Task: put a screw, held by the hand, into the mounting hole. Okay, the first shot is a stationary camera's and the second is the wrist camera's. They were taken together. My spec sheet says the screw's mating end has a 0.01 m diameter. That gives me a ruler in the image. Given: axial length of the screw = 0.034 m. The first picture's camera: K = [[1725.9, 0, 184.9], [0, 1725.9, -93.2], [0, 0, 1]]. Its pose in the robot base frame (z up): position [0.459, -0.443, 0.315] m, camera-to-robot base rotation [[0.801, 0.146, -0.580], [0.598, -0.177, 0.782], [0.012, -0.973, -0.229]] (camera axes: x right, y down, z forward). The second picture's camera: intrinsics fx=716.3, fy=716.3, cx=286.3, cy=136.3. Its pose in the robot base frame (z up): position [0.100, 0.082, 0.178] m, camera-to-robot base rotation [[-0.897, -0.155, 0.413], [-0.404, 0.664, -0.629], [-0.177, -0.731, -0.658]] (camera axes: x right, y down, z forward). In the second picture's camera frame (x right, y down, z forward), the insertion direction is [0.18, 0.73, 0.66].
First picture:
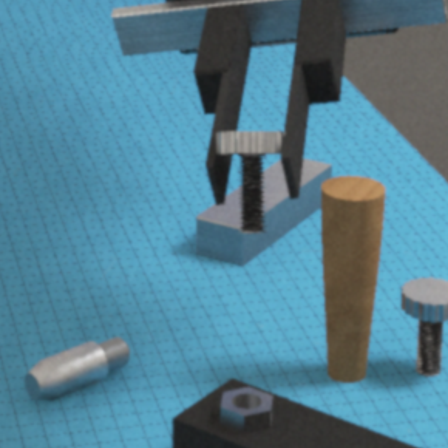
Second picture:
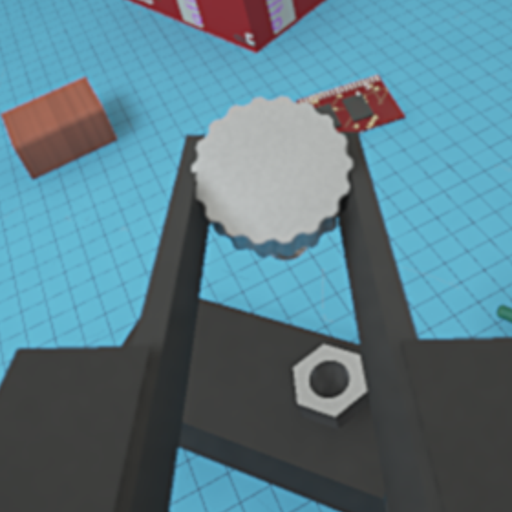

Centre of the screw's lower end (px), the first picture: (252, 233)
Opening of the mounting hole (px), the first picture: (246, 401)
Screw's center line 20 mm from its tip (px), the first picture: (251, 173)
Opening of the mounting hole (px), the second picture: (329, 378)
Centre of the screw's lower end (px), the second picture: (286, 236)
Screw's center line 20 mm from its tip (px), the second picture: (278, 199)
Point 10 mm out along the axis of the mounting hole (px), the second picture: (323, 357)
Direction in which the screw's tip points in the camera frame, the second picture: [0.06, 0.44, 0.90]
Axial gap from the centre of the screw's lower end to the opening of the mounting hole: 61 mm
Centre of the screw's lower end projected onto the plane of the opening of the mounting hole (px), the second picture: (329, 393)
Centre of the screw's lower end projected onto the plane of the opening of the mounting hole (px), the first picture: (249, 395)
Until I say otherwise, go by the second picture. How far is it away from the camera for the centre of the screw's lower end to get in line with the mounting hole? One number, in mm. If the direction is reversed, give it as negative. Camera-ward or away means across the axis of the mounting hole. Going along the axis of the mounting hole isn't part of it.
+4
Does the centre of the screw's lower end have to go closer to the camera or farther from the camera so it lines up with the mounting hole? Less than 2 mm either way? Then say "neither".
Farther
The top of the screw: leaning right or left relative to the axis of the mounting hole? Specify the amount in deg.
1.3° right
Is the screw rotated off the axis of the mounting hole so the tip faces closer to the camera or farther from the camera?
Farther
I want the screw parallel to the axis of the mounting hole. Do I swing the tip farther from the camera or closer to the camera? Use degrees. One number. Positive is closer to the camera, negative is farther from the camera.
+22.9
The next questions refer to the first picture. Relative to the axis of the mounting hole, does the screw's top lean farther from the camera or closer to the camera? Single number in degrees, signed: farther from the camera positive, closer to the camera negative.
+22.8
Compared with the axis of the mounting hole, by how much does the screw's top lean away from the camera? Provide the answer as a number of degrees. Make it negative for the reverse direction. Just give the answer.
+22.8
